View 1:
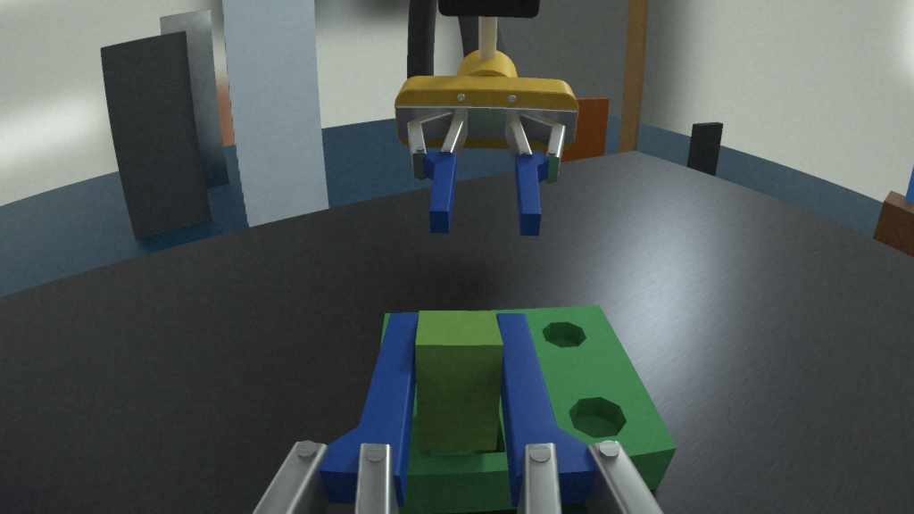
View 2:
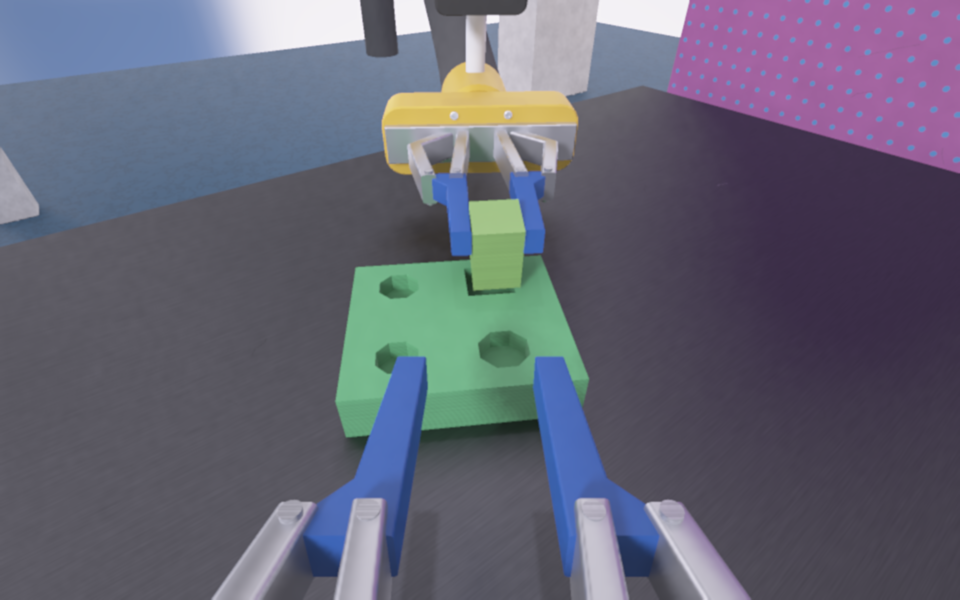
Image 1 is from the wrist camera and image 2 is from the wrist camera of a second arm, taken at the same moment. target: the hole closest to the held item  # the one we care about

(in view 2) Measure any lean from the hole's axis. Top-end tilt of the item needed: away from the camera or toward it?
The top end needs tilting 10.3° away from the camera.

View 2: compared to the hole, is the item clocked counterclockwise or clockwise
clockwise

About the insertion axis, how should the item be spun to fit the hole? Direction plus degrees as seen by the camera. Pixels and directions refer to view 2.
CCW 1.8°

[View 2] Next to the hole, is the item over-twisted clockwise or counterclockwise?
clockwise

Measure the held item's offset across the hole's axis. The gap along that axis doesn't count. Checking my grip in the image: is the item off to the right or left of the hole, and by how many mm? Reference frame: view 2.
Right, 3 mm

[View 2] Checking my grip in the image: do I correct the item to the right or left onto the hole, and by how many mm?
Left, 3 mm

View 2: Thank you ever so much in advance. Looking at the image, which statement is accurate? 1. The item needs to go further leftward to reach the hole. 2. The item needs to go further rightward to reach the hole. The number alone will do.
1

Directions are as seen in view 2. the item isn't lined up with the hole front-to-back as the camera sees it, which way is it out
back, away from the camera

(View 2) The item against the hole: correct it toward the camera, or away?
toward the camera
